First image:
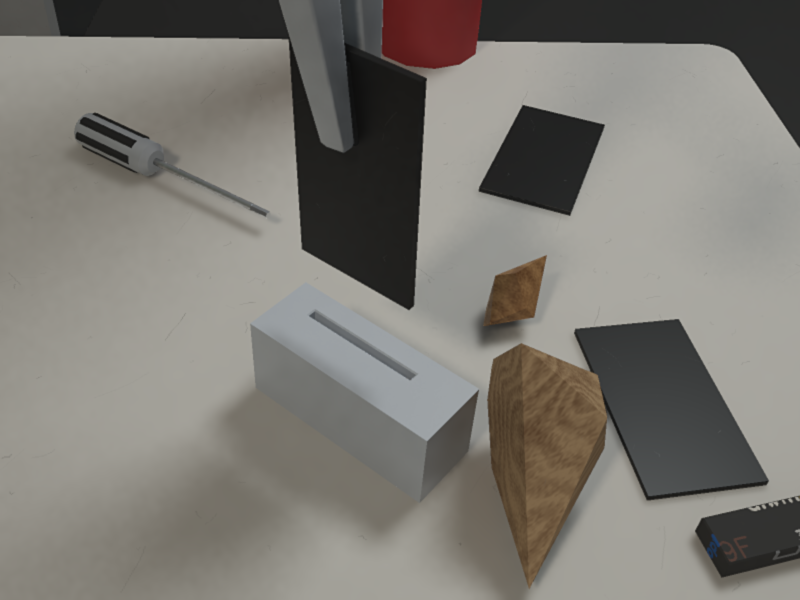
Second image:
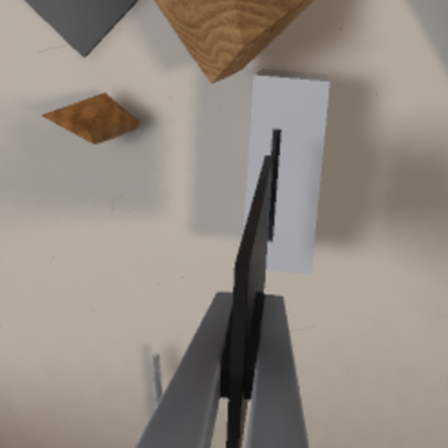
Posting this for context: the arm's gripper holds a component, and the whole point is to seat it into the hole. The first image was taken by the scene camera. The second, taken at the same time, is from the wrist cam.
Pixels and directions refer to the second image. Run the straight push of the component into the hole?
No. Shift the component 3.3 mm nearer to the camera. Then guide it straight in.
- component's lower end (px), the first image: [356, 277]
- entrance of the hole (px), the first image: [360, 343]
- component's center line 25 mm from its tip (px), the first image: [355, 222]
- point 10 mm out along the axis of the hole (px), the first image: [361, 325]
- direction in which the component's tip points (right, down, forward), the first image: [-0.03, 0.71, 0.70]
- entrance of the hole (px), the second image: [272, 187]
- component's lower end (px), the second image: [265, 220]
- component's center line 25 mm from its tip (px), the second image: [259, 247]
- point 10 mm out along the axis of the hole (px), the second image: [271, 194]
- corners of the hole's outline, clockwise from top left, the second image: [272, 129], [281, 129], [272, 242], [264, 241]
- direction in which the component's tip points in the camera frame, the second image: [-0.01, -0.24, 0.97]
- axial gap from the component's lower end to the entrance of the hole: 31.7 mm
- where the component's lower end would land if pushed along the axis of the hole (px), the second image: [271, 194]
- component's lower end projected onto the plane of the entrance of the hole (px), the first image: [354, 339]
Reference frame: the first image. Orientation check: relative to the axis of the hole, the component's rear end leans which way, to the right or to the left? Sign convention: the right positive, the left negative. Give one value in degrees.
-1
